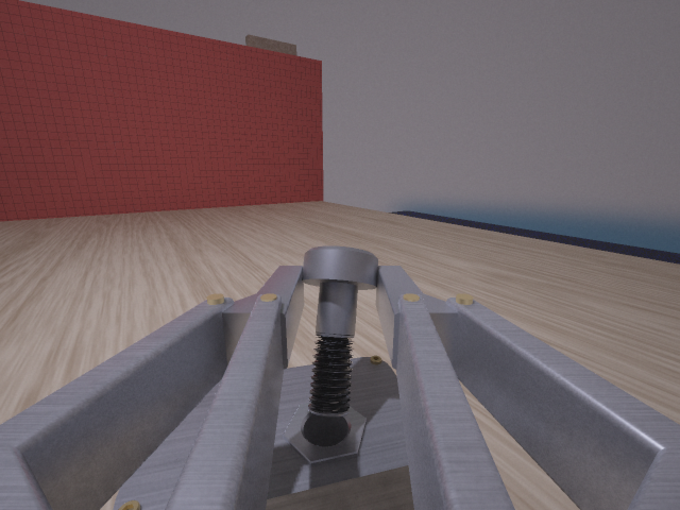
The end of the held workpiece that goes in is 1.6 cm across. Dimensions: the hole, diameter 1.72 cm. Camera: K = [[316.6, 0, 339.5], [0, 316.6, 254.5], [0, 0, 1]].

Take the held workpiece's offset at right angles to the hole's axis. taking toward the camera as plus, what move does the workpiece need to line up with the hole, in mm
-1 mm
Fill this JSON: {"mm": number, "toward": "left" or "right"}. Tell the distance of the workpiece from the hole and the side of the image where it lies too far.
{"mm": 1, "toward": "right"}
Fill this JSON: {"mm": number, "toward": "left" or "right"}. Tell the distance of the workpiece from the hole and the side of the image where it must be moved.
{"mm": 1, "toward": "left"}
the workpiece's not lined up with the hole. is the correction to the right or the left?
to the left
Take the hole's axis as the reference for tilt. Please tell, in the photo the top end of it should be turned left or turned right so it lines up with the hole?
left
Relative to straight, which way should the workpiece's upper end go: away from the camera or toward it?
Its upper end should go toward the camera.
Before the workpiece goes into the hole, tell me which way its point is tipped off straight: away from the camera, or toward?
Toward
